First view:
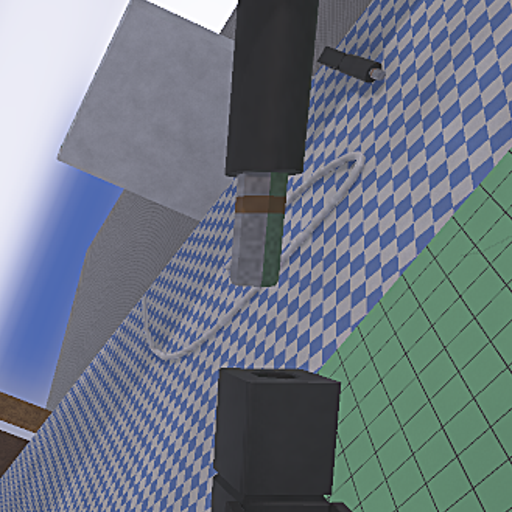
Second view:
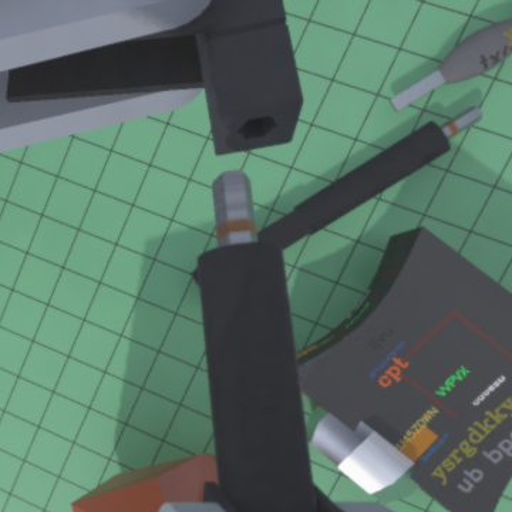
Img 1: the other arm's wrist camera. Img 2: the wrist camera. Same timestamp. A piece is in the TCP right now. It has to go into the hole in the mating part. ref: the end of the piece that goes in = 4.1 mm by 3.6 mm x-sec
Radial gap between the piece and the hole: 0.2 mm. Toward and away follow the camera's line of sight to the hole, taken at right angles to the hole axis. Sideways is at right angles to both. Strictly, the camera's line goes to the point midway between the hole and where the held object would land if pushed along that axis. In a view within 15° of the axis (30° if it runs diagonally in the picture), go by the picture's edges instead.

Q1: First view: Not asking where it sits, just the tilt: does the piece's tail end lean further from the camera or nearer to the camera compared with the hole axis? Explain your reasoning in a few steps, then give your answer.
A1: Leading end at [253, 285]
20 mm back along its center line: [273, 37]
If it were straight, that would be at [269, 40]
The difference has a component of 2.9 px nearer to the camera
At about 3.62 px/mm, that's 2.9 / 3.62 = 0.8 mm
Its tail end leans asin(0.8 / 20) = 2° that way, so its leading end points further from the camera
So: Nearer

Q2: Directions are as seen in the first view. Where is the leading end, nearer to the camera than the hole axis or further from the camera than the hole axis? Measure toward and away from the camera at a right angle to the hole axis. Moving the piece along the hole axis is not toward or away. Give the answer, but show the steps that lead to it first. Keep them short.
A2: The first view: leading end at [253, 285], hole at [276, 375]
The second view: leading end at [230, 178], hole at [256, 128]
Let g be the gap along the axis, d the offset away from the first view's camera, and s the offset to the right in the first view
s ≈ -2.5 mm
In the first view it looks 7.6 mm out along the axis: 0.99 g + 0.14 d = 7.6
In the second view it looks -3.6 mm across the axis (right is positive): 0.84 d - 0.55 s = -3.6
Solving: g = 8.5 mm, d = -5.9 mm
So: Nearer

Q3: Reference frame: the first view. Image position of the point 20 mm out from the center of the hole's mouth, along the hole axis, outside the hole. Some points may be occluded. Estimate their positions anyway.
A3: [291, 156]

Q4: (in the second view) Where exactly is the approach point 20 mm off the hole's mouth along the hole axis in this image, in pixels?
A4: [285, 282]

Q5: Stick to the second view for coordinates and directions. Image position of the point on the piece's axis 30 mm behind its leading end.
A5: [260, 445]

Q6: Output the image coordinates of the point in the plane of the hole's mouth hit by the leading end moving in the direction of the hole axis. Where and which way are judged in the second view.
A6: [219, 113]

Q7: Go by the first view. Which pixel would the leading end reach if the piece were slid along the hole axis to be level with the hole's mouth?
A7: [247, 382]

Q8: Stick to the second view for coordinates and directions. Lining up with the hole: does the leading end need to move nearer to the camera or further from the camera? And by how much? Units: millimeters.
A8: Further, 5.2 mm

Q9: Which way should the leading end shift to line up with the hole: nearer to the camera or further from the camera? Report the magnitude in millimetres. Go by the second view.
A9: Further, 5.2 mm
